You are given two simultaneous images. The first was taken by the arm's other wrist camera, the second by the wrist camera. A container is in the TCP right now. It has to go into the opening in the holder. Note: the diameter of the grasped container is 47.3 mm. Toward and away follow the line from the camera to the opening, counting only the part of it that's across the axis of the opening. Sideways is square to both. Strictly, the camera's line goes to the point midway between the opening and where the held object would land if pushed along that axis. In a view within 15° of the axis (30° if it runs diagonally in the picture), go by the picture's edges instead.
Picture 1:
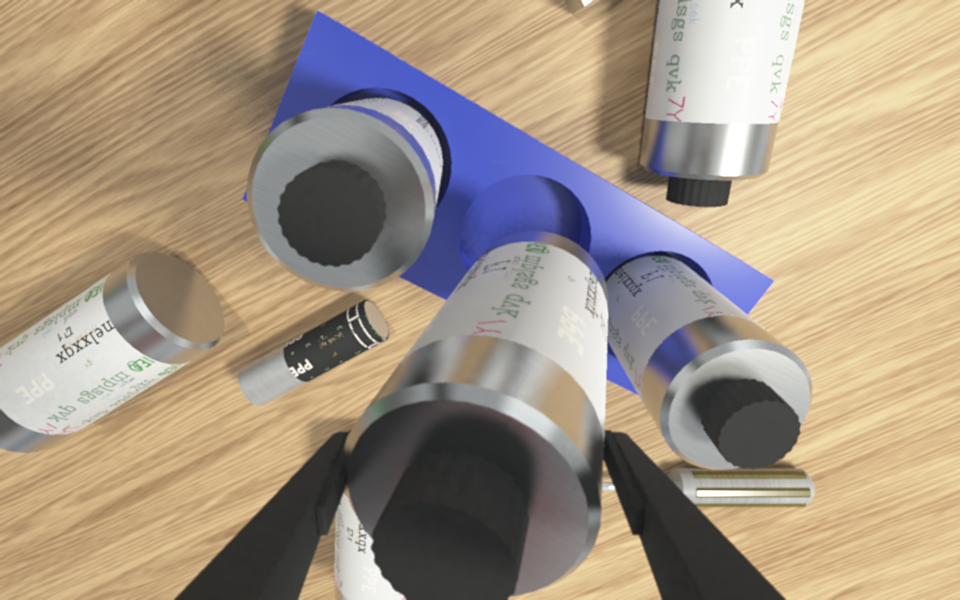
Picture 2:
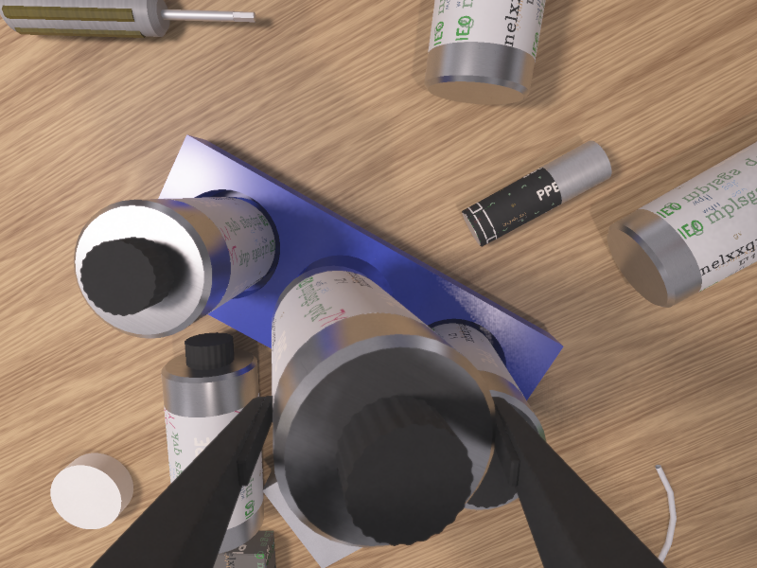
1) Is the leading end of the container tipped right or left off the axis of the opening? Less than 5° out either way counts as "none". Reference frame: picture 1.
right

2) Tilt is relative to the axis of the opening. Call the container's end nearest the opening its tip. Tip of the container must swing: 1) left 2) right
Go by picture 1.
1

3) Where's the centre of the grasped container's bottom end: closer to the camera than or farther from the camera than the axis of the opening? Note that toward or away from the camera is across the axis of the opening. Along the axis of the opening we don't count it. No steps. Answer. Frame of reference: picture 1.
farther

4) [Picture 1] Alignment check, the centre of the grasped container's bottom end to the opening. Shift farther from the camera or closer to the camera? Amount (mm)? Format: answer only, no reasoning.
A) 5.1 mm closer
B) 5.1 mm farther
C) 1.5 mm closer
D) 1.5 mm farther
A
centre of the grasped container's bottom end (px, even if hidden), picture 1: (536, 297)
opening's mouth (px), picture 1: (525, 241)
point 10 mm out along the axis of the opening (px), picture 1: (528, 248)
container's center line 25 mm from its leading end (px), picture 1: (525, 328)
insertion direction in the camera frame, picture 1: [-0.04, -0.38, 0.92]
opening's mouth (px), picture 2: (341, 308)
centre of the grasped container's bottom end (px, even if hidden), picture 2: (331, 322)
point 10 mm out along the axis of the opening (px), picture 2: (338, 314)
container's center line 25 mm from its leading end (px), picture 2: (340, 341)
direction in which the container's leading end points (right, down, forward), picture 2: [-0.23, -0.18, 0.96]
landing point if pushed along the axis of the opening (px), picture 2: (344, 297)
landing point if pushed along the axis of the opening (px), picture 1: (521, 255)
